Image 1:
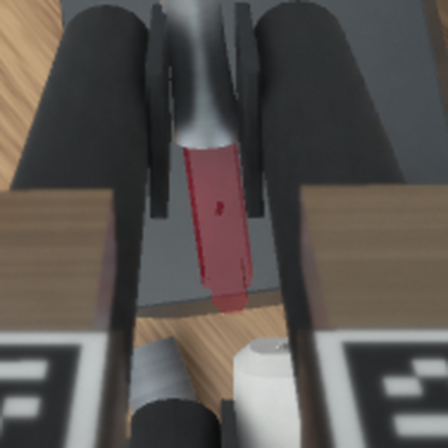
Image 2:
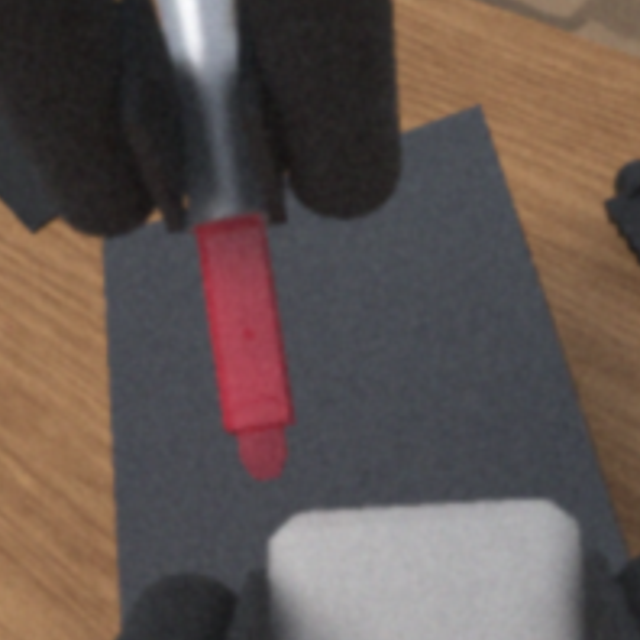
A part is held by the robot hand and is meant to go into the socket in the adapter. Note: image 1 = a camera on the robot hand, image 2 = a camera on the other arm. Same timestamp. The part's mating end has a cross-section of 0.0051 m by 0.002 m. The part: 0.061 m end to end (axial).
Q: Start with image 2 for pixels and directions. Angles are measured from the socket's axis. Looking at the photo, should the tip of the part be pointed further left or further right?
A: It should be pointed further left.
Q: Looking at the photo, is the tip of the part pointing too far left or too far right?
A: It's pointing too far right.
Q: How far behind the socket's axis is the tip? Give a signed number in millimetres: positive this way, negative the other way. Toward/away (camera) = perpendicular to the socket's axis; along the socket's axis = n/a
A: 0.8
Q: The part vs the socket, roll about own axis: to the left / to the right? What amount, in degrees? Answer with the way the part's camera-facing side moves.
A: Unclear from this view: somewhere between 22° left and 10° right. A closer look or another angle would help.
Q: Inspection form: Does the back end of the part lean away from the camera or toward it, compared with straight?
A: The back end leans 11° toward the camera.
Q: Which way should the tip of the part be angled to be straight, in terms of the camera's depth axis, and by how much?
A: Toward the camera, 11°
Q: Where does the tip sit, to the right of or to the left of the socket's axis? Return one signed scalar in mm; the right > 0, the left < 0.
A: -9.3
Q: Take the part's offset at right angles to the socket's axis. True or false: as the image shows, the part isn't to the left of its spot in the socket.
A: False
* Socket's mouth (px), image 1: [297, 345]
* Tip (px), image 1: [232, 312]
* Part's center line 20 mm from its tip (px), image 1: [215, 188]
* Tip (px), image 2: [268, 478]
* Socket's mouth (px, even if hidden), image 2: [357, 517]
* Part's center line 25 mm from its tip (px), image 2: [234, 253]
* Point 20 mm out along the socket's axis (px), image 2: [348, 342]
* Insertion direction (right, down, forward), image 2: [0.03, 0.93, -0.35]
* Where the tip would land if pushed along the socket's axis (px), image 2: [270, 523]
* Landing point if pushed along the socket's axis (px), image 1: [233, 345]
